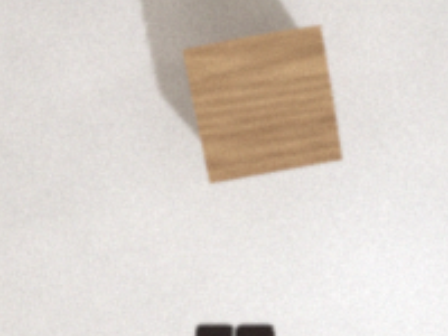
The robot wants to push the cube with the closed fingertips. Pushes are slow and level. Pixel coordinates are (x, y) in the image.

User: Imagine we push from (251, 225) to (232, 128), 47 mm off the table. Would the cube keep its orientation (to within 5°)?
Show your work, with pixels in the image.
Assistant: In the image, it goes mostly up.
The center of mass is at (261, 99).
The push's line passes left of the center of mass.
Pushing up, left of the center of mass, turns it clockwise.
Answer: No
